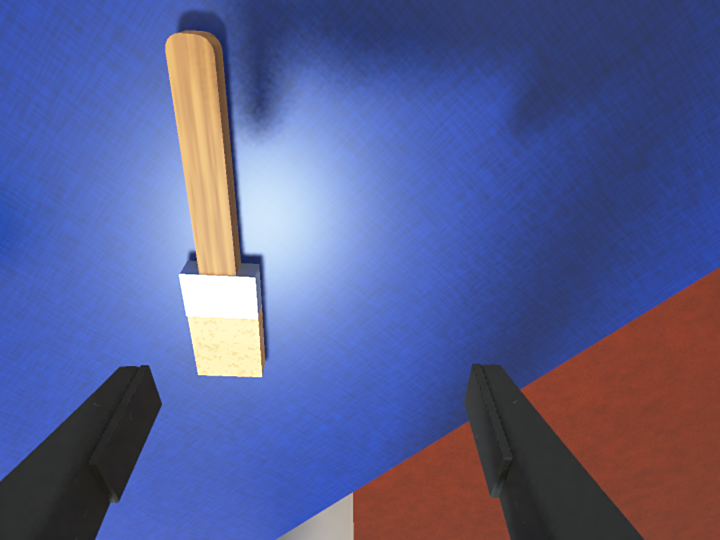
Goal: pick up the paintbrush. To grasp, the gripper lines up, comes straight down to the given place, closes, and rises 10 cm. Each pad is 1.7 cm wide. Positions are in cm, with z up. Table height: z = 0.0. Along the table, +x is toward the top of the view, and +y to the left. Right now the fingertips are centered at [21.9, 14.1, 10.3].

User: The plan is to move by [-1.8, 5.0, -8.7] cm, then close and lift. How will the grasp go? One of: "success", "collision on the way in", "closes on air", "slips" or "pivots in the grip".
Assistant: closes on air

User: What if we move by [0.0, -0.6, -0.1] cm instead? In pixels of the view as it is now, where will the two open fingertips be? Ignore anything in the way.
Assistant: [178, 380] and [485, 378]

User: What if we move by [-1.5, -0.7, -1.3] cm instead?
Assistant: [202, 386] and [473, 384]

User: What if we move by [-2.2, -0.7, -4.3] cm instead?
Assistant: [225, 341] and [452, 341]

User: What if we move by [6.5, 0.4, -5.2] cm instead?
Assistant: [150, 114] and [444, 117]
